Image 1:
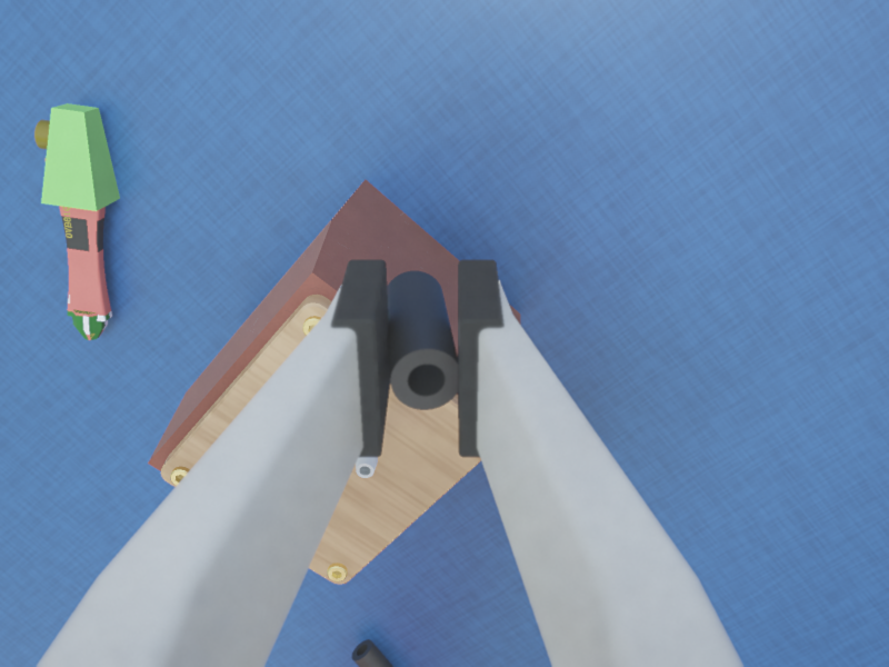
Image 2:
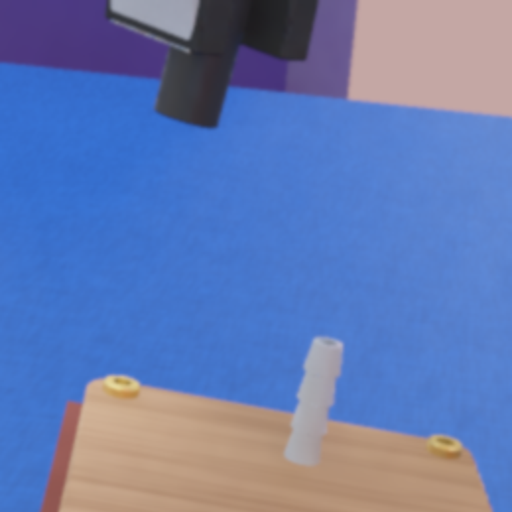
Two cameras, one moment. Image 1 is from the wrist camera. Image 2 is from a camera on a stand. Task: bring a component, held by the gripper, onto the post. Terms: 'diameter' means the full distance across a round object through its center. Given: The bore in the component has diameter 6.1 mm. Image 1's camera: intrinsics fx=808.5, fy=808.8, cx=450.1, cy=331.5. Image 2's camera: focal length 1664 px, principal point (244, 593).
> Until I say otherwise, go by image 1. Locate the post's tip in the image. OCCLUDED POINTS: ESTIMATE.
(364, 470)
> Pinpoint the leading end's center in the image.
(413, 297)
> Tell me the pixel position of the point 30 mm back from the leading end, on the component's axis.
(425, 377)
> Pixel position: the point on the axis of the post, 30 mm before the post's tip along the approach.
(351, 558)
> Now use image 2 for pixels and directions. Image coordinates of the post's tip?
(328, 342)
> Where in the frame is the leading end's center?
(185, 119)
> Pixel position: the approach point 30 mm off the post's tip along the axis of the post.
(374, 143)
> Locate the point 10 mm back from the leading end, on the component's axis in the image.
(200, 60)
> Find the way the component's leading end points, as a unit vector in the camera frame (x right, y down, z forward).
[-0.27, 0.89, 0.37]
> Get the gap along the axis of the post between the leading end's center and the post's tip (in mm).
18.3 mm
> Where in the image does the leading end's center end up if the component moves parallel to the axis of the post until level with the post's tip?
(166, 223)
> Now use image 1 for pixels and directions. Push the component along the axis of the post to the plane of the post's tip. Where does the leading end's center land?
(417, 260)
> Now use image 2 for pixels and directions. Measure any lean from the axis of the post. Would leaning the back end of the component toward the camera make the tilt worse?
No
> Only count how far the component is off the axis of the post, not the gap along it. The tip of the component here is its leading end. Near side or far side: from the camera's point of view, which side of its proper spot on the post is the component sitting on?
Far side
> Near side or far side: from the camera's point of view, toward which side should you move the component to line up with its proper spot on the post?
Near side
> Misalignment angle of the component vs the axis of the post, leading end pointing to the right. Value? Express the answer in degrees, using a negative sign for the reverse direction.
-4.4
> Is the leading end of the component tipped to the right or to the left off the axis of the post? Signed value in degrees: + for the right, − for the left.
-4.4
